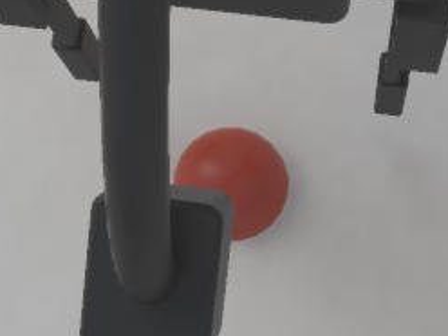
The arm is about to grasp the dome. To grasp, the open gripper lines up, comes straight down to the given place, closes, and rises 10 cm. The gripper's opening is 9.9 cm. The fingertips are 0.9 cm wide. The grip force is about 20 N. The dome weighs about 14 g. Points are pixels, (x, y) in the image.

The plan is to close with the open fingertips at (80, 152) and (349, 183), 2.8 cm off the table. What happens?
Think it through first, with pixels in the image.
Way in: clear.
Between the pads: nothing. They close 0.5 cm short of it.
Answer: The fingers miss it, and close on air.
